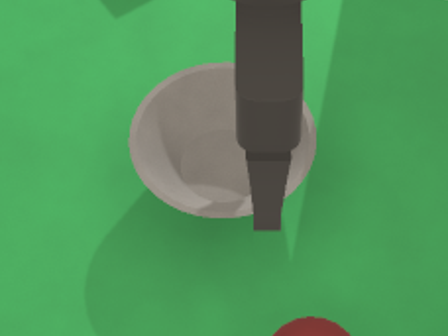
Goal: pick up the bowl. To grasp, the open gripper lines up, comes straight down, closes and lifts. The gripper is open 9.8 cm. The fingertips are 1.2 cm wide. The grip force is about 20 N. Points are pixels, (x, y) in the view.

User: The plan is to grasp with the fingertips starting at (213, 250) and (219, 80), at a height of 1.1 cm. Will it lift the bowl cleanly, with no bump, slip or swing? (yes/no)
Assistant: yes
